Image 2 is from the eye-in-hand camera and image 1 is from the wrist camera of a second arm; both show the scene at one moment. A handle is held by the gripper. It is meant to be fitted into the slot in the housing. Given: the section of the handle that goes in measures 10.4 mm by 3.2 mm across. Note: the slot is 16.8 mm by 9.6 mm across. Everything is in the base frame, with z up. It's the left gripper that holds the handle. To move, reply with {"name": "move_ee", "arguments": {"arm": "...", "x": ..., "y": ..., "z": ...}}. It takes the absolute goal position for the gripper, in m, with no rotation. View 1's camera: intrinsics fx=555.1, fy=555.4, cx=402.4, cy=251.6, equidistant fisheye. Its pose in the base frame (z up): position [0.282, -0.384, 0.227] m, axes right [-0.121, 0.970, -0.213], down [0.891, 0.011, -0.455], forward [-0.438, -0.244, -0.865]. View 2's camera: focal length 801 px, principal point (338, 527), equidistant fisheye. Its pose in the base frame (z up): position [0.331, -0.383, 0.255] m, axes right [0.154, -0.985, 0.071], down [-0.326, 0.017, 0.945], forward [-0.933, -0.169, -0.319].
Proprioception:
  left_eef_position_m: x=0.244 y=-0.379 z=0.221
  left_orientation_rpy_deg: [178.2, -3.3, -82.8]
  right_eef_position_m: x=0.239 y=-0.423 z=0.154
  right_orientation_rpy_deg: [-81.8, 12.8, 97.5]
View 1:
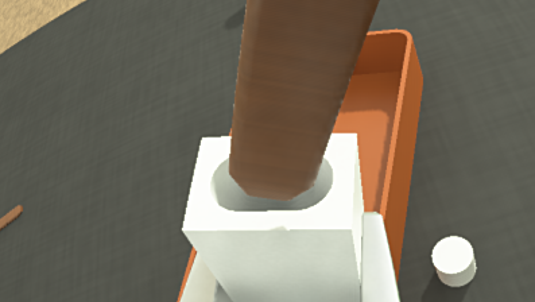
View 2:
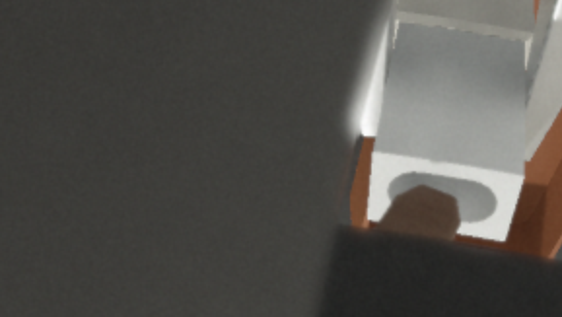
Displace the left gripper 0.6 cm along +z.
{"name": "move_ee", "arguments": {"arm": "left", "x": 0.244, "y": -0.379, "z": 0.227}}
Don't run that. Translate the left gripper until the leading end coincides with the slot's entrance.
{"name": "move_ee", "arguments": {"arm": "left", "x": 0.240, "y": -0.381, "z": 0.218}}
